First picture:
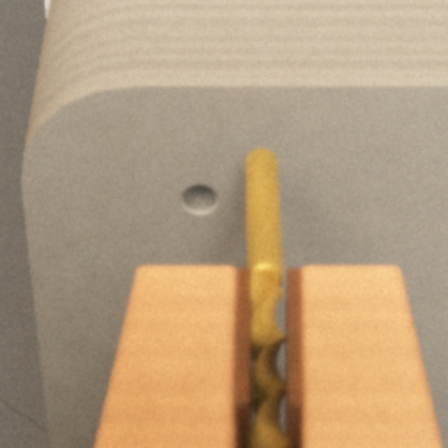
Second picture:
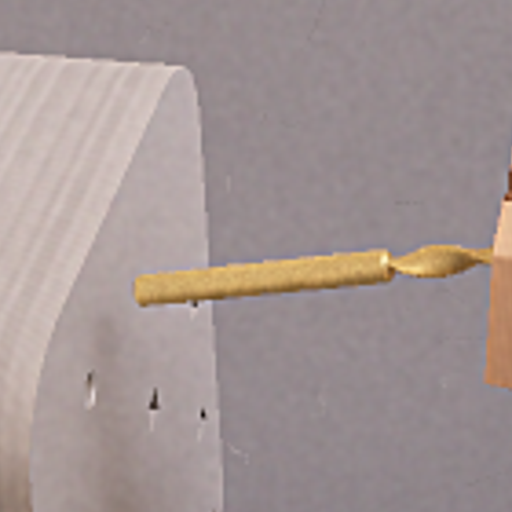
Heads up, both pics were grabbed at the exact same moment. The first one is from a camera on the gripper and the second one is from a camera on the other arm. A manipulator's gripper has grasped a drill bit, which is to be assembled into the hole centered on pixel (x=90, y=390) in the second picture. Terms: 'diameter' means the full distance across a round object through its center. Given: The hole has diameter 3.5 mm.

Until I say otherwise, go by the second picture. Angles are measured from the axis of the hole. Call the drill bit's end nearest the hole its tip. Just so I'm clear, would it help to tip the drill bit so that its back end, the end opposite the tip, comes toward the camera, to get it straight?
No

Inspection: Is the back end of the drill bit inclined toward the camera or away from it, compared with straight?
The back end is inclined 9° toward the camera.

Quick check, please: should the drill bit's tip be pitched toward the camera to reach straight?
Yes

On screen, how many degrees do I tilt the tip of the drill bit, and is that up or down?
11°, up

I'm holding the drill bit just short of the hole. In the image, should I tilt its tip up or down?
Up

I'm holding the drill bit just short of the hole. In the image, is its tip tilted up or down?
Down

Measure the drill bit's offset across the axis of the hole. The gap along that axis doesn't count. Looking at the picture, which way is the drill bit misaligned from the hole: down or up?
Up
